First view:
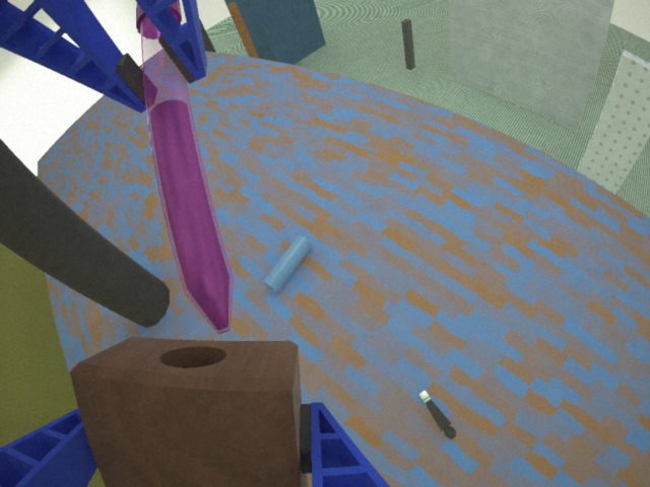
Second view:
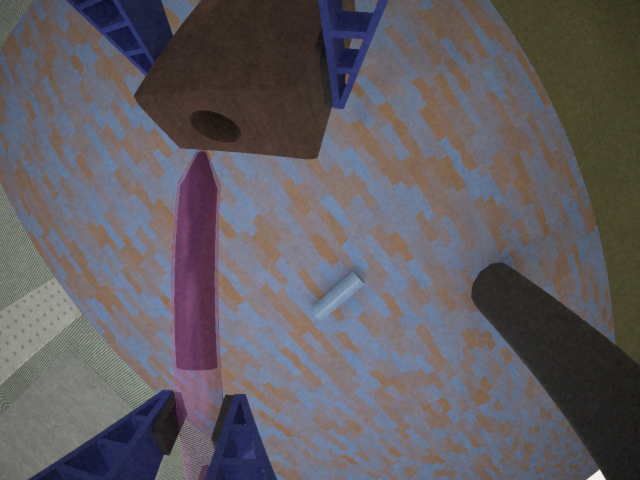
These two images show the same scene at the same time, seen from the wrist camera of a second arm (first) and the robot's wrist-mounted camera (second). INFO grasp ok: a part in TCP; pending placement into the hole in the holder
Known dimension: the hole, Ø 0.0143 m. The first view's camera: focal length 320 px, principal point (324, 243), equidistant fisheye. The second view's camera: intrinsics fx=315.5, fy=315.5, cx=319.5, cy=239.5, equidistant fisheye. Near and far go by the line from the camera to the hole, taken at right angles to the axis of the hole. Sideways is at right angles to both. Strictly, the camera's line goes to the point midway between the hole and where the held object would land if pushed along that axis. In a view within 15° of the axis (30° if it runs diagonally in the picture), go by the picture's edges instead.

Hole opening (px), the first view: (193, 356)
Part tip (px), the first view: (224, 331)
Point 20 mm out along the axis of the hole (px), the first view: (185, 259)
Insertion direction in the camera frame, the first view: [0.04, 1.00, -0.02]
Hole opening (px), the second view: (214, 127)
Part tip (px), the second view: (202, 151)
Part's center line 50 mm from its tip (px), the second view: (195, 345)
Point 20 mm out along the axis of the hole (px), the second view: (185, 199)
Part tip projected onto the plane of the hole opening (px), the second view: (207, 139)
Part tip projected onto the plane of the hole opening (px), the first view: (225, 348)
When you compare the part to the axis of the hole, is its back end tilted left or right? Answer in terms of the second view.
Right
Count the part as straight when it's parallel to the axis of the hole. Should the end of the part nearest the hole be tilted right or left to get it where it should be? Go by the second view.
right
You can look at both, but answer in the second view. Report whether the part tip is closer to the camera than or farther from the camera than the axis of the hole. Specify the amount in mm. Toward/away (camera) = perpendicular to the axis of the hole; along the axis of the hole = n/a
Farther, 8.2 mm
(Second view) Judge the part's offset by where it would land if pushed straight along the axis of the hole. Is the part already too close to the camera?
No
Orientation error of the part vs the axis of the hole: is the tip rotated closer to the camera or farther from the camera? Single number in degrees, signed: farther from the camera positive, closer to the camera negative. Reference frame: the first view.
-9
